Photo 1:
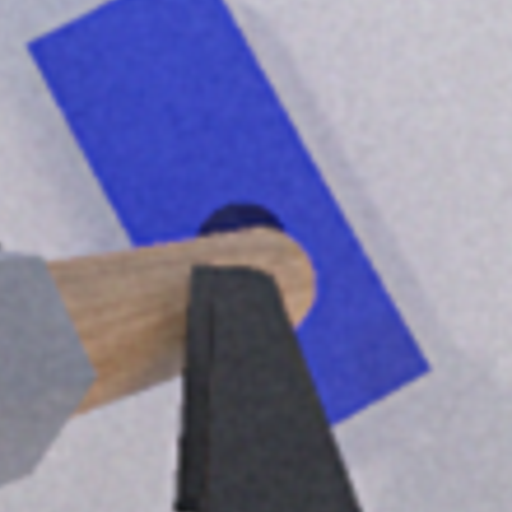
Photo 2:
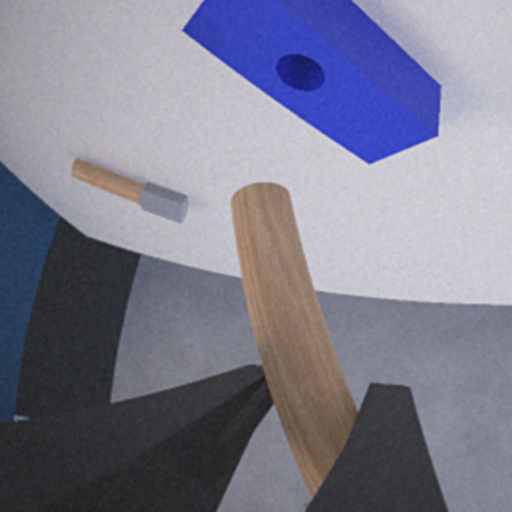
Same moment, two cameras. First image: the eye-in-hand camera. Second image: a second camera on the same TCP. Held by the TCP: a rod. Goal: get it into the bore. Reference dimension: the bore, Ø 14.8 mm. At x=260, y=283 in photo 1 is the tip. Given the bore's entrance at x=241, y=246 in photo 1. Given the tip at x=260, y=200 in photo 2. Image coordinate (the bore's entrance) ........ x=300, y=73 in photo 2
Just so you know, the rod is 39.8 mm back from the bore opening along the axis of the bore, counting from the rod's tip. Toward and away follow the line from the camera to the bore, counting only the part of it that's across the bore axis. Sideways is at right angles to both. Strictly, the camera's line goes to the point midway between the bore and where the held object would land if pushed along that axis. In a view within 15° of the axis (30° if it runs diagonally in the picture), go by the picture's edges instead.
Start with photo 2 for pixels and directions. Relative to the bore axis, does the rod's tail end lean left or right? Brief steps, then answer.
Tip at x=260, y=200
50 mm back along its center line: x=323, y=428
If it were straight, that would be at x=219, y=427
The difference has a component of 97.4 px right
At about 5.39 px/mm, that's 97.4 / 5.39 = 18.1 mm
Its tail end leans asin(18.1 / 50) = 21° that way, so its tip points left
Final answer: right

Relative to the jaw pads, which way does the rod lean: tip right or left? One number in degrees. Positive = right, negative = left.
-25
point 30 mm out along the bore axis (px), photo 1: x=259, y=273
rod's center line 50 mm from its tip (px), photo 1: x=63, y=337
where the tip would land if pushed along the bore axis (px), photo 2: x=302, y=73
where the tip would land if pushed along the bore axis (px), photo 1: x=236, y=246

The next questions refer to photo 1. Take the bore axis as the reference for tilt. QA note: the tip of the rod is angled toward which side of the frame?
Right
